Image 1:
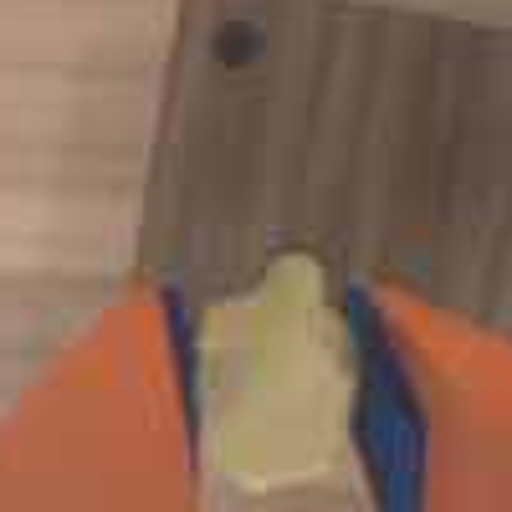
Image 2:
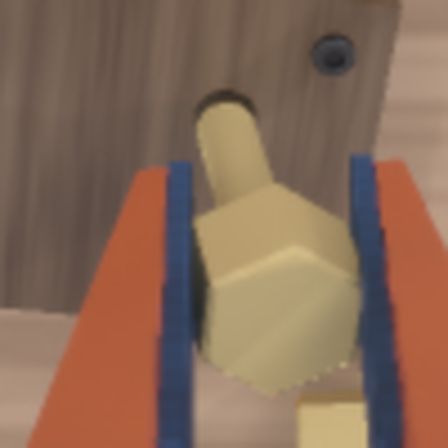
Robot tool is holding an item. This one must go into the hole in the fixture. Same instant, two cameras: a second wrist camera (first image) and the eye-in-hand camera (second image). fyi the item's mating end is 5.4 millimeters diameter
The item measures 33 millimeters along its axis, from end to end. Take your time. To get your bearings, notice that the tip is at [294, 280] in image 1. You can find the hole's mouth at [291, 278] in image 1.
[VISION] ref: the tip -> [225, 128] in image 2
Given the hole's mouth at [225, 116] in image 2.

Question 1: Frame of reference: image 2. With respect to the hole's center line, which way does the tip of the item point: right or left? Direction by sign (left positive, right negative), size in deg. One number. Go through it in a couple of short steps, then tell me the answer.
Tip at [225, 128]
30 mm back along its center line: [279, 307]
If it were straight, that would be at [225, 334]
The difference has a component of 53.6 px right
At about 12.48 px/mm, that's 53.6 / 12.48 = 4.3 mm
Its back end leans asin(4.3 / 30) = 8° that way, so its tip points left
Final answer: 8
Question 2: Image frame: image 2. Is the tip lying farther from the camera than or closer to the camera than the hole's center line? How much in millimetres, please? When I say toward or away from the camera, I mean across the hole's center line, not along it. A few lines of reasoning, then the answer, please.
Image 2: tip at [225, 128], hole at [225, 116]
Image 1: tip at [294, 280], hole at [291, 278]
Let g be the gap along the axis, d the offset away from image 2's camera, and s the offset to the right in image 2
s ≈ -0.1 mm
In image 2 it looks 1.1 mm out along the axis: 0.55 g + 0.84 d = 1.1
In image 1 it looks 0.3 mm out along the axis: 0.25 g - 0.89 d - 0.39 s = 0.3
Solving: g = 1.7 mm, d = 0.2 mm
Final answer: farther, 0.2 mm
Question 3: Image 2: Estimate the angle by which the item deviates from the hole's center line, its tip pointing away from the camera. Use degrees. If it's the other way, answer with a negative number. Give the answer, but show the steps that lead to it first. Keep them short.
Tip at [225, 128]
30 mm back along its center line: [279, 307]
If it were straight, that would be at [225, 334]
The difference has a component of 23.2 px closer to the camera
At about 9.62 px/mm, that's 23.2 / 9.62 = 2.4 mm
Its back end leans asin(2.4 / 30) = 5° that way, so its tip points farther from the camera
Final answer: 5
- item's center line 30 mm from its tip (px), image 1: [270, 397]
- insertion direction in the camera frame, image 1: [0.00, -0.15, 0.99]
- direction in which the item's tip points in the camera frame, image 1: [0.15, -0.22, 0.96]
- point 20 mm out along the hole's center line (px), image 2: [226, 244]
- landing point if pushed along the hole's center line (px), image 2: [225, 118]
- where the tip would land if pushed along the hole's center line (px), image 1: [292, 276]
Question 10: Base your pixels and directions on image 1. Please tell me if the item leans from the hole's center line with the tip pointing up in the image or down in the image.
up
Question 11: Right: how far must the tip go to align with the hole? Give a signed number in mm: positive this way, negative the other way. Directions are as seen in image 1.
-0.1
